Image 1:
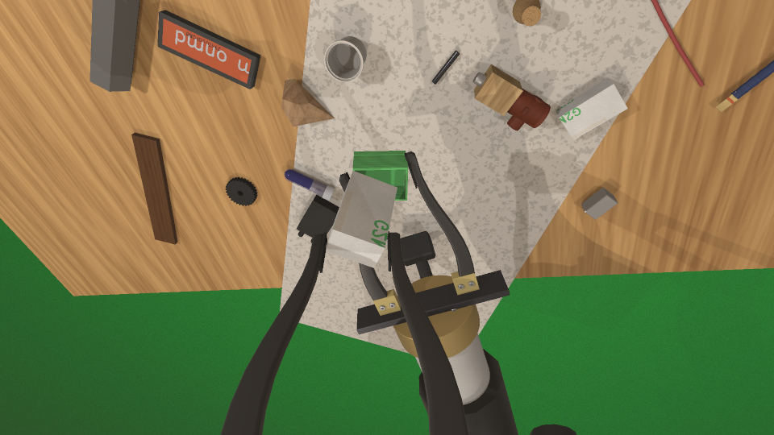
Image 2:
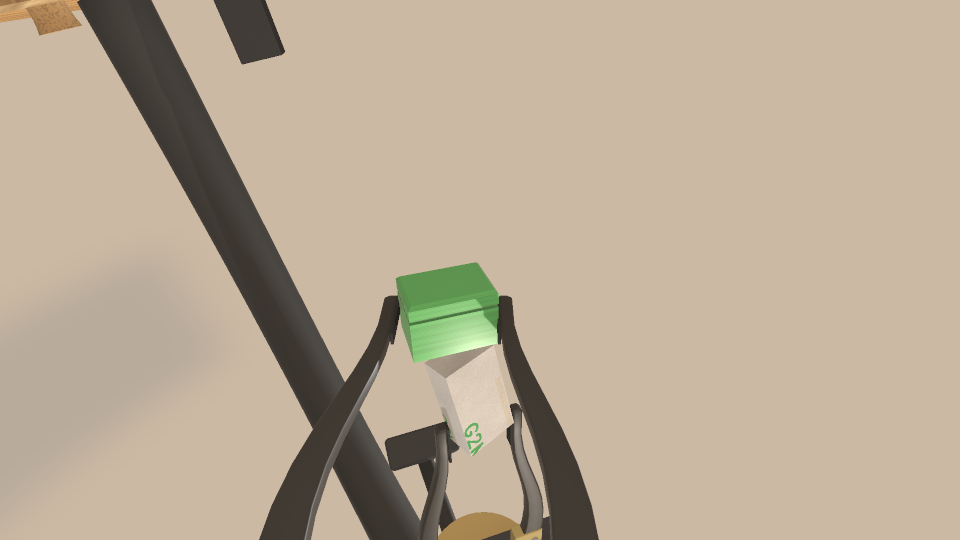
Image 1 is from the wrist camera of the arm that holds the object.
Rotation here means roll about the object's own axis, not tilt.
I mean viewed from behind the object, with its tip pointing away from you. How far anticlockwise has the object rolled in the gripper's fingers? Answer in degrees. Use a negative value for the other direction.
-20
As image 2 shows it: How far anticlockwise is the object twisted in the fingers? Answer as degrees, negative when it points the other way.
20
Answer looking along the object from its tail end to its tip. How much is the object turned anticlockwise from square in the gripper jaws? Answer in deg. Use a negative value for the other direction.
-20
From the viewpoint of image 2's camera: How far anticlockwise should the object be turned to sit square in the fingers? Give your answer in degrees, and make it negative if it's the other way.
-20
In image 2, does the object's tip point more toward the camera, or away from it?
toward
